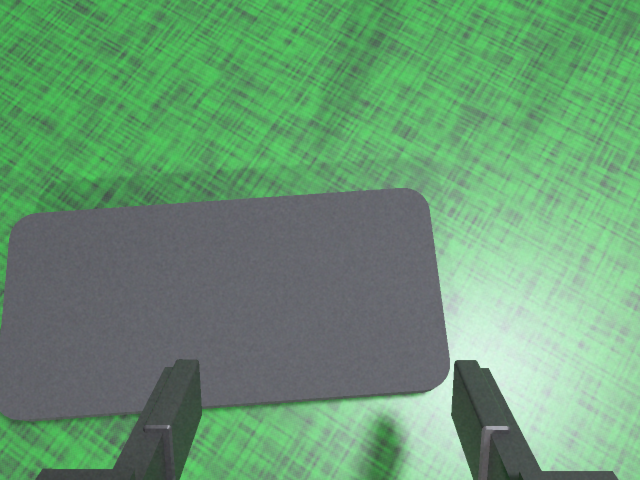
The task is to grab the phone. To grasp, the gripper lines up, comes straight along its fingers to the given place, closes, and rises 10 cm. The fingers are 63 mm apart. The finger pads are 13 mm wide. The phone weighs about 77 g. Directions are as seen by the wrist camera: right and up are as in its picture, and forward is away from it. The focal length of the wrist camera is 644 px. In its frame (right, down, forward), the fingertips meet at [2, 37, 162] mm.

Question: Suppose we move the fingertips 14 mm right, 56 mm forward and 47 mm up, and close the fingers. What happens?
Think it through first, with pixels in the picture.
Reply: Open fingertips: [273, 211] and [460, 211]
Their height above the table: 21 mm
Way in: clear.
Between the pads: nothing. They close 10 mm short of it.
Answer: The fingers miss it, and close on air.

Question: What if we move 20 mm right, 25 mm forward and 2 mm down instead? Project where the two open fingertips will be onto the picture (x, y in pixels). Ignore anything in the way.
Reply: [287, 374] and [505, 374]

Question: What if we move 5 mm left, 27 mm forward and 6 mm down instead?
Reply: [200, 386] and [415, 387]

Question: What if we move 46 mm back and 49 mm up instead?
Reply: [154, 175] and [504, 175]

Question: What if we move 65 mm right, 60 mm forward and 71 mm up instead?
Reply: [421, 140] and [605, 140]

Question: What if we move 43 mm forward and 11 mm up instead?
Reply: [226, 320] and [424, 321]

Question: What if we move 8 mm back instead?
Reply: [195, 395] and [459, 396]
